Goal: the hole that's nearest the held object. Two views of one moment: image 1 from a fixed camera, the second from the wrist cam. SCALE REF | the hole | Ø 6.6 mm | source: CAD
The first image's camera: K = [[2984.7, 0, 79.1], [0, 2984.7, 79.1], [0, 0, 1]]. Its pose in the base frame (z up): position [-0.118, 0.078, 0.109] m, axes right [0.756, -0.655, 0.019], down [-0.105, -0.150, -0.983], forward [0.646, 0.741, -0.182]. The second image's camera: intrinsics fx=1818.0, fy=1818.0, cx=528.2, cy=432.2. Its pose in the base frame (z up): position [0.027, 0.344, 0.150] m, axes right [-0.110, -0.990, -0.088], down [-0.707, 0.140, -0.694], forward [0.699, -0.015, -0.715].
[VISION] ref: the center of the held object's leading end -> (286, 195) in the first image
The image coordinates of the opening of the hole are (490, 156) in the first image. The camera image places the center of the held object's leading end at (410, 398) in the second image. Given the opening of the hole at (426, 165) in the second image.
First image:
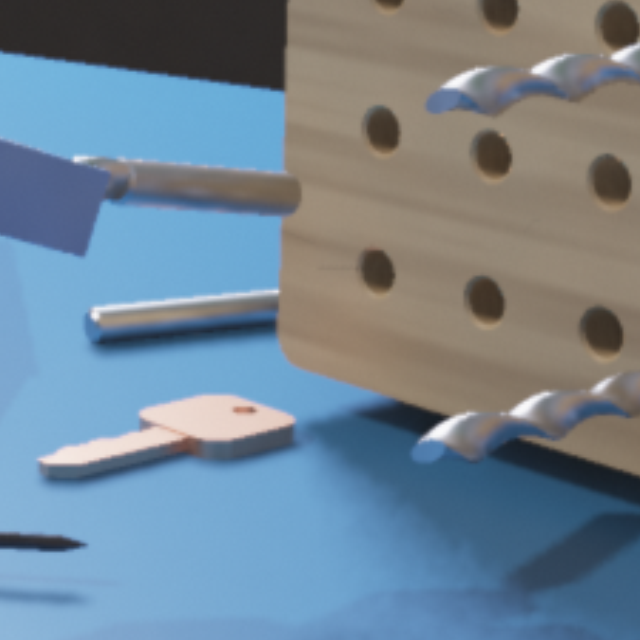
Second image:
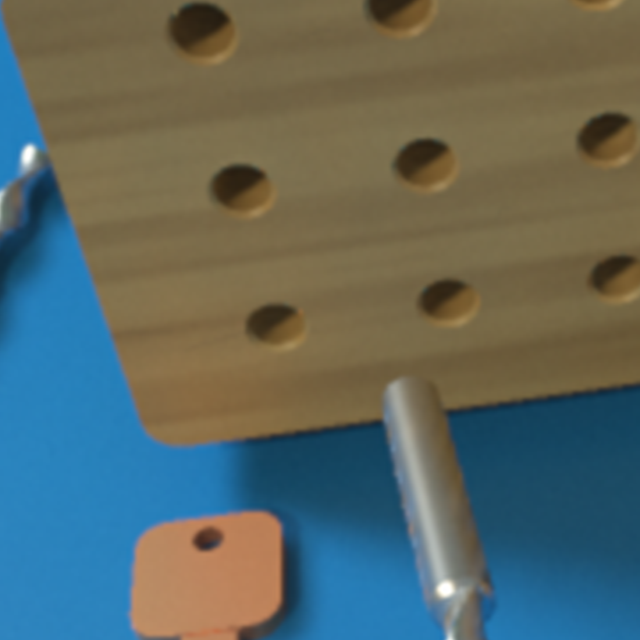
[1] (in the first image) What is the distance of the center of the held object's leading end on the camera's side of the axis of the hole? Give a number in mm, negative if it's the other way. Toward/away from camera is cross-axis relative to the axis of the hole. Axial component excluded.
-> -4.7
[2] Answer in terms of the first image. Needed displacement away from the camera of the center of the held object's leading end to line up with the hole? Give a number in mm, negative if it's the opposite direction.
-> -4.7
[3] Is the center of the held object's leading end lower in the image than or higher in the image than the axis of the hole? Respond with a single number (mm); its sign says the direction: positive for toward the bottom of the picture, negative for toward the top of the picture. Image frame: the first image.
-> 0.2
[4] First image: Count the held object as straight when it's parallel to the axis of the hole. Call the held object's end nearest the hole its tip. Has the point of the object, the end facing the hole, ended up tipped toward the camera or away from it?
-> Away from it
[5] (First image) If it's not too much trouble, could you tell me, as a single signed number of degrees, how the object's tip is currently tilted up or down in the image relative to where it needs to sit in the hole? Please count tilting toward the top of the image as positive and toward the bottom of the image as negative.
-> -9°
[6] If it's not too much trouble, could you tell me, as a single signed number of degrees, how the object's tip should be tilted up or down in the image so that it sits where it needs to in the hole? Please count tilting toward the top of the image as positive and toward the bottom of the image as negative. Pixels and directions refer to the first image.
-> +9°
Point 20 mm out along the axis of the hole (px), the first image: (392, 174)
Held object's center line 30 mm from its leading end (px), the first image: (139, 183)
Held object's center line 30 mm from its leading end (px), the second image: (455, 577)
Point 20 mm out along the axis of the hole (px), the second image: (439, 279)
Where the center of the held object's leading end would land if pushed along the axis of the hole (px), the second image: (390, 182)
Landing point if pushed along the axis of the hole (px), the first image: (466, 162)
